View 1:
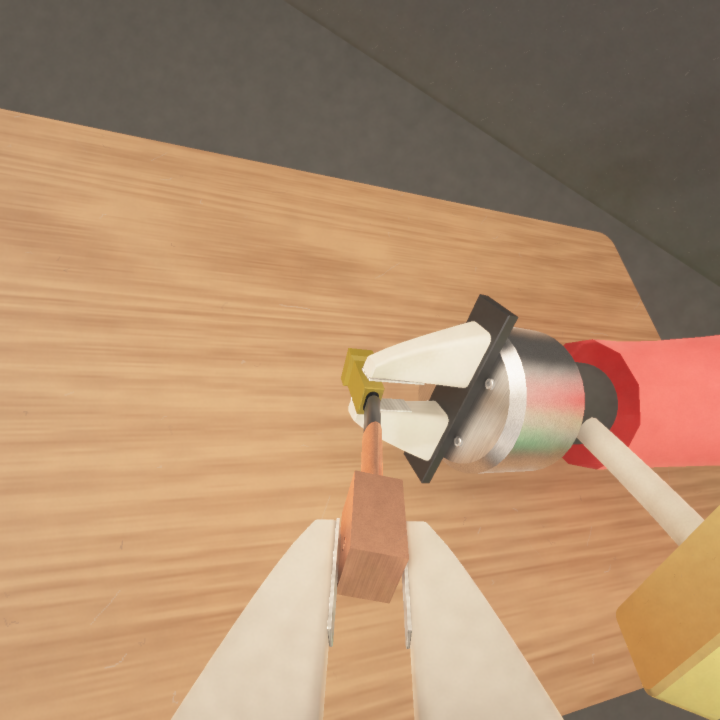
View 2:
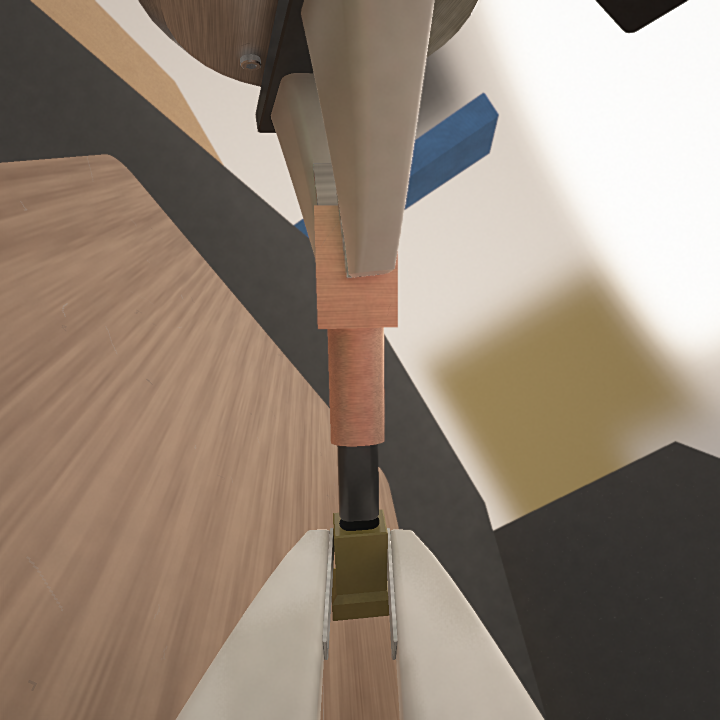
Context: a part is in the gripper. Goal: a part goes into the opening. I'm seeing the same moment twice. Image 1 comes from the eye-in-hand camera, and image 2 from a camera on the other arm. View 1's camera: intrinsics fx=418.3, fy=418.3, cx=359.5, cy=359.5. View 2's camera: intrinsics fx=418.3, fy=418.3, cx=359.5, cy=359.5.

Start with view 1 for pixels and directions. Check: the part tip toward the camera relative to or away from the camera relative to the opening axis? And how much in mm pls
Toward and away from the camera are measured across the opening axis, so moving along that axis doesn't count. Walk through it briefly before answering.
View 1: leading end at [372, 405], opening at [370, 402]
View 2: leading end at [359, 515], opening at [359, 522]
Let g be the gap along the axis, d the offset away from view 1's camera, and s the offset to the right in view 1
s ≈ 0.0 mm
In view 1 it looks 1.6 mm out along the axis: 0.64 g + 0.77 d = 1.6
In view 2 it looks 1.6 mm out along the axis: 0.71 g - 0.41 d - 0.58 s = 1.6
Solving: g = 2.3 mm, d = 0.1 mm
Final answer: Away, 0.1 mm
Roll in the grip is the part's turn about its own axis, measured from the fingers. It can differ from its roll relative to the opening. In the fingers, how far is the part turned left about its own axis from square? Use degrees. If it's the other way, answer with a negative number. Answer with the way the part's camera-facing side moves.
-13
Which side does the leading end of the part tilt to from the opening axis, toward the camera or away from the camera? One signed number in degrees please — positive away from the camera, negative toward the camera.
9
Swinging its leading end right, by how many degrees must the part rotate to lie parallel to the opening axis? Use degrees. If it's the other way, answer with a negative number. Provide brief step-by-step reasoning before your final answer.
Leading end at [372, 405]
50 mm back along its center line: [371, 496]
If it were straight, that would be at [409, 502]
The difference has a component of 33.1 px left
At about 3.21 px/mm, that's 33.1 / 3.21 = 10.3 mm
Its rear end leans asin(10.3 / 50) = 12° that way, so its leading end points right
Final answer: -12
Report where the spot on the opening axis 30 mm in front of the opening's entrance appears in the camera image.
[390, 452]
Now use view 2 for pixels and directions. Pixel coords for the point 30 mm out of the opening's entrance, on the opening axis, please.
[357, 426]
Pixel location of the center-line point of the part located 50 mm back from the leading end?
[355, 326]
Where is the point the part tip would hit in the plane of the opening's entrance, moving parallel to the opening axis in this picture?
[359, 522]
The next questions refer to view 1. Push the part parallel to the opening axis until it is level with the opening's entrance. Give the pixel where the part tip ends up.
[370, 402]
